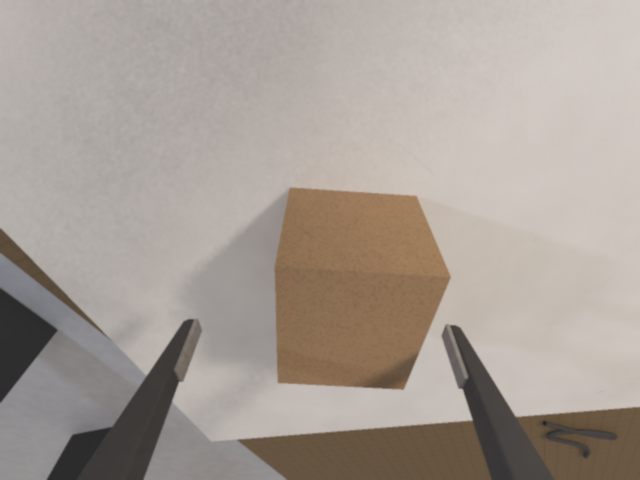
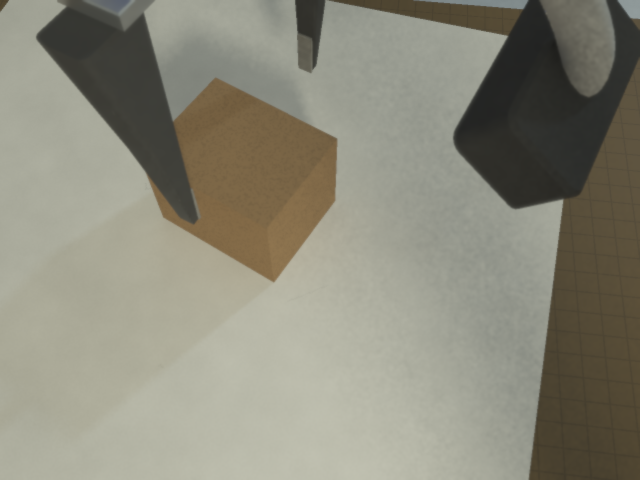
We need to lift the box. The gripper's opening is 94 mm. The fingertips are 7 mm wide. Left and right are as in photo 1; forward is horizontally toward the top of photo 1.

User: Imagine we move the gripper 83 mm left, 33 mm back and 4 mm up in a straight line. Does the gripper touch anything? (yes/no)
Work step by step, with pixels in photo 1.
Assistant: Path of the gripper's tip: (321, 326) to (133, 379)
Height above the table: 46 mm to 50 mm
After 10 mm, a finger hits the box at (422, 341).
Answer: yes
